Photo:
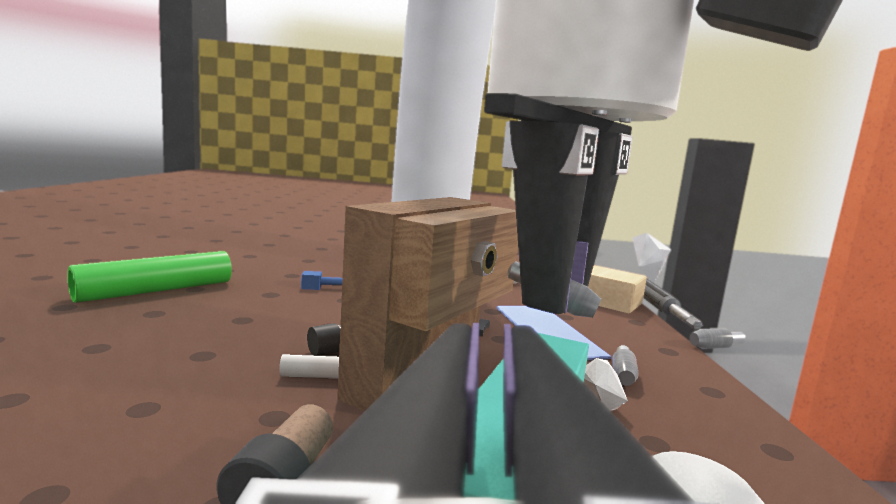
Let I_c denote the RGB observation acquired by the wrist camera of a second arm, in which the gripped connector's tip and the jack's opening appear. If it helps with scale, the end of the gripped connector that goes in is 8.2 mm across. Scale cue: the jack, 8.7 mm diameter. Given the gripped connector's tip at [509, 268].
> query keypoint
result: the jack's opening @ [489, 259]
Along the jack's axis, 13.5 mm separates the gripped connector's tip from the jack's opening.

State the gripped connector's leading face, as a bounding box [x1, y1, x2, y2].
[506, 262, 512, 274]
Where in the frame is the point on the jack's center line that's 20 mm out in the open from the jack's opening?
[529, 268]
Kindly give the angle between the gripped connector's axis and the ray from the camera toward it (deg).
81
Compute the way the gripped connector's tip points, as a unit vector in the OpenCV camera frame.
[-0.87, -0.40, 0.28]
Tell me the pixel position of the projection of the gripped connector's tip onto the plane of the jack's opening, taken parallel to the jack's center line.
[482, 262]
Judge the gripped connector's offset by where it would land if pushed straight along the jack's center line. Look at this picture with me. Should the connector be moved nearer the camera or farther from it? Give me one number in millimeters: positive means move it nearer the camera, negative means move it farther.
-6.6 mm
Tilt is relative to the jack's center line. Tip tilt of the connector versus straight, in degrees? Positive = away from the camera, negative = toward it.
-13°
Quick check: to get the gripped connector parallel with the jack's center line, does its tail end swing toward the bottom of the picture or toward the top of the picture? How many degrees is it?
12 degrees up
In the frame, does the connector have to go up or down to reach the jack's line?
It has to go up in the frame.
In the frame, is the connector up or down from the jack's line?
It's down from the line in the frame.
